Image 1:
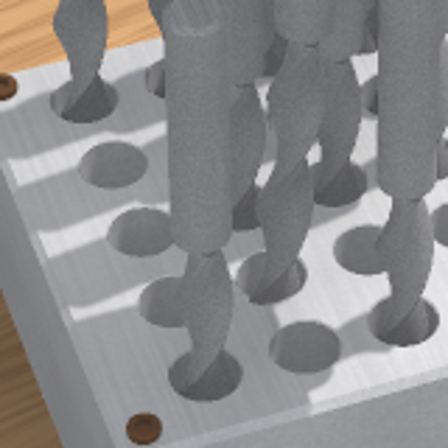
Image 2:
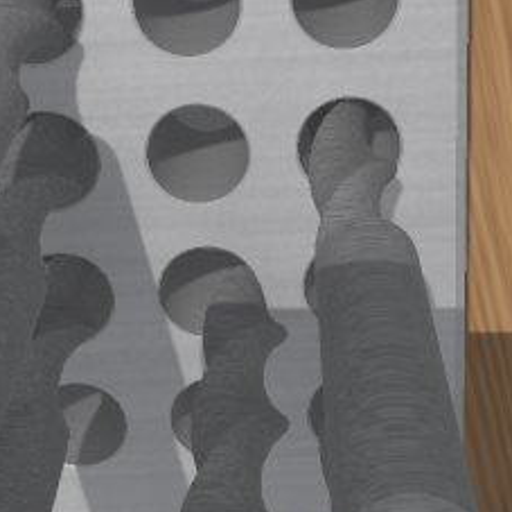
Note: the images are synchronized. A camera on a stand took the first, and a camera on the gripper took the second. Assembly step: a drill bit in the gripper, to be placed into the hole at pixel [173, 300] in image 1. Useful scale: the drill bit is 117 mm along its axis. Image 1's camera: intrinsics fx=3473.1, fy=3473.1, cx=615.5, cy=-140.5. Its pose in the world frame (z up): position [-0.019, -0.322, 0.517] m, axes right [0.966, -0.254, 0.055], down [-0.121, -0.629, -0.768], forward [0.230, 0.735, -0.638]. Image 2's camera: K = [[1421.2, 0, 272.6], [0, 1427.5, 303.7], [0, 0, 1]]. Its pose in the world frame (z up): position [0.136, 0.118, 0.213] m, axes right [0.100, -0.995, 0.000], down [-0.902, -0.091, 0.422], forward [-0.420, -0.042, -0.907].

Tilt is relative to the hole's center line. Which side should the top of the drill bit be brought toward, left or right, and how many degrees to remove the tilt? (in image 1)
Left, 5°
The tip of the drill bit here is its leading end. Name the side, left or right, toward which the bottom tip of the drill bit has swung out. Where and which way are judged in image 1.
left
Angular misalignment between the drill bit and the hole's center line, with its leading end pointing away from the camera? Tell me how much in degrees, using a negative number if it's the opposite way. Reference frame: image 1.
-1
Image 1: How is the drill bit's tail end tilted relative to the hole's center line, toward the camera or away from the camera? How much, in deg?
away, 1°
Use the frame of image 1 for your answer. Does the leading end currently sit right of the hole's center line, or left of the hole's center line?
right
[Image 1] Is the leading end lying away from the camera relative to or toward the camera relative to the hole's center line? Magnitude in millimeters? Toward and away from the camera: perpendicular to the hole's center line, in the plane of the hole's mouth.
away, 0.4 mm
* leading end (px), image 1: [274, 292]
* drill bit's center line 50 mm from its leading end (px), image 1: [296, 91]
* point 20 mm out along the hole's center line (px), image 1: [170, 224]
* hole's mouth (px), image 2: [217, 420]
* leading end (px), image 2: [247, 302]
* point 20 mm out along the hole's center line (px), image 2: [211, 501]
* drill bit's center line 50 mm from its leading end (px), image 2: [237, 477]
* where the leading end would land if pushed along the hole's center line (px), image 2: [247, 300]
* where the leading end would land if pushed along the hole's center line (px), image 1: [274, 295]
